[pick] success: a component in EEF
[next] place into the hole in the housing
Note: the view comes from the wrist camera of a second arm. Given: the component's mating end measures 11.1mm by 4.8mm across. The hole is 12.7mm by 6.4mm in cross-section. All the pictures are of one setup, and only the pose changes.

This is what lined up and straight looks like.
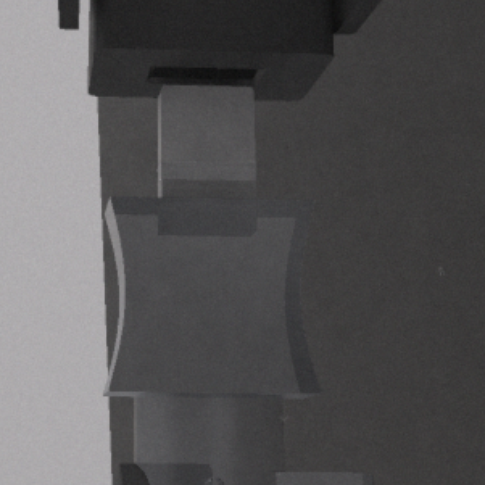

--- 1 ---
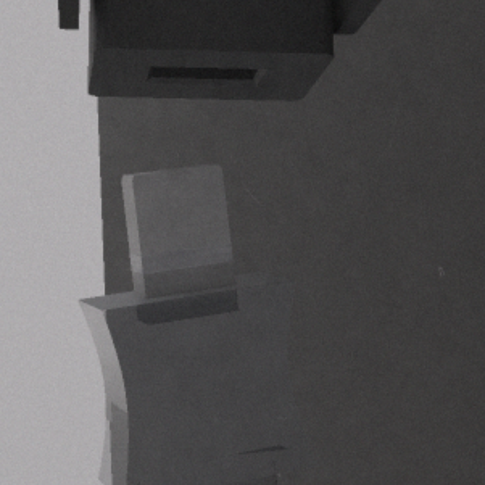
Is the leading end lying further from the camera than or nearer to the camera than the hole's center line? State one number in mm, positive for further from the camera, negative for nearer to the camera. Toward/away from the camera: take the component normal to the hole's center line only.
-0.5
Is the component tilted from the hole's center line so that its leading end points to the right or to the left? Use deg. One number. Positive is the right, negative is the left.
-6
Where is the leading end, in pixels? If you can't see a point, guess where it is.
(170,169)
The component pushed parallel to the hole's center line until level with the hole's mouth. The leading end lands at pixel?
(170,75)

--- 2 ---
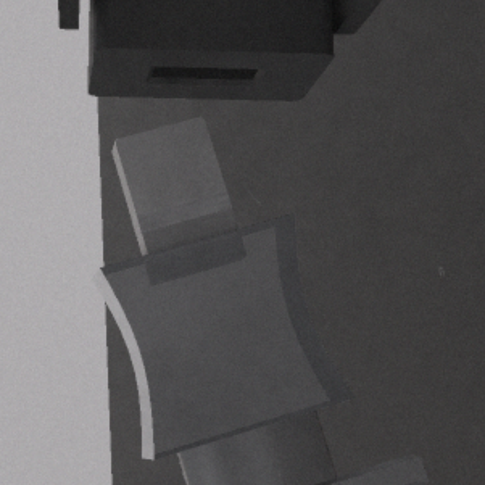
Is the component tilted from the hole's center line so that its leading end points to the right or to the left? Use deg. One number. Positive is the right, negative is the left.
-16
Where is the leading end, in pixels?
(156,131)
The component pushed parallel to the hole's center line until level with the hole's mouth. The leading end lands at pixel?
(156,76)

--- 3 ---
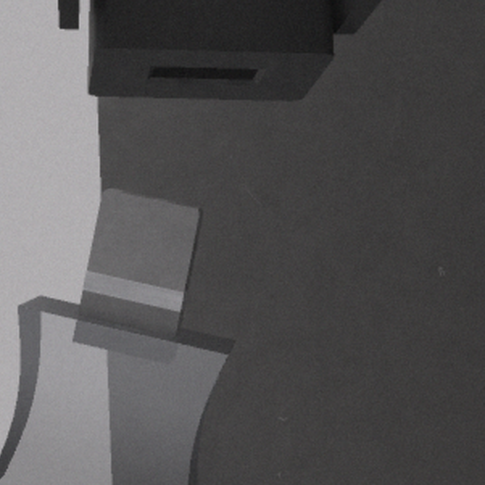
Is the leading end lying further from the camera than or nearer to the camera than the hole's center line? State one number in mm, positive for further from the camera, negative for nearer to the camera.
-7.8
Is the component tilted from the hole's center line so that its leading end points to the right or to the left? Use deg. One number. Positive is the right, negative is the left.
12
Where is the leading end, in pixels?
(154,198)
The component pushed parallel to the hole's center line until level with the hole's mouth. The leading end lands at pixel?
(154,58)

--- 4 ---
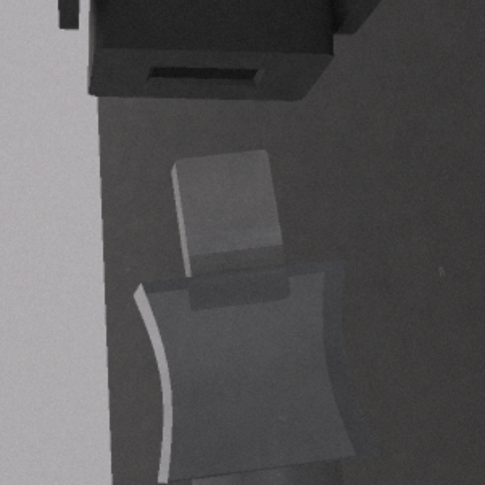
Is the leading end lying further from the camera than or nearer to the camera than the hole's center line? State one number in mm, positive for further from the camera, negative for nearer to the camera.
0.7
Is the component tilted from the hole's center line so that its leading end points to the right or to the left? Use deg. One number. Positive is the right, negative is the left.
-8
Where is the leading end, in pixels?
(218,158)
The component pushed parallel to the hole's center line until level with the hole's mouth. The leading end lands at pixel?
(217,77)

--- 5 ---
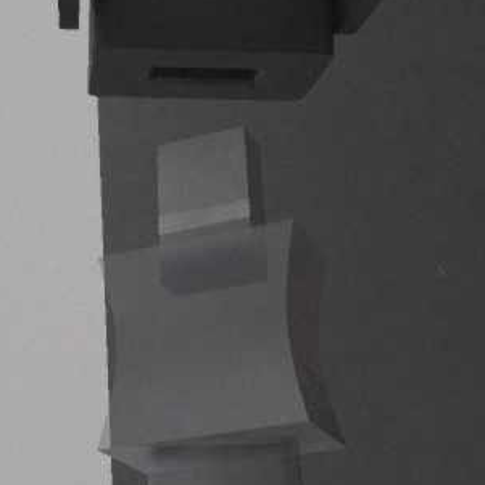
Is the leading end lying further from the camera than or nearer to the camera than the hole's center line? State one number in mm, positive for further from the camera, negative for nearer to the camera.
-1.8
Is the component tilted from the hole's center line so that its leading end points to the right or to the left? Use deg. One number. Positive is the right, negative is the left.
-2
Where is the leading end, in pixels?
(208,143)
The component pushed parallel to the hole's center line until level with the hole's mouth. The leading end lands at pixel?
(207,72)

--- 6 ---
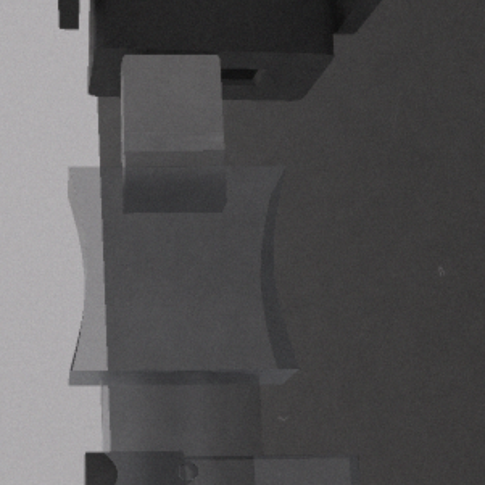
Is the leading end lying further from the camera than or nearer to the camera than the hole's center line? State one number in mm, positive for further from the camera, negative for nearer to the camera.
-8.9
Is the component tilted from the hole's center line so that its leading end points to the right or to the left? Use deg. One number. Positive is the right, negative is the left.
-2
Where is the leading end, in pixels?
(169,61)
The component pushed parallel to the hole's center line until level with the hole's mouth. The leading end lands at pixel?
(169,55)
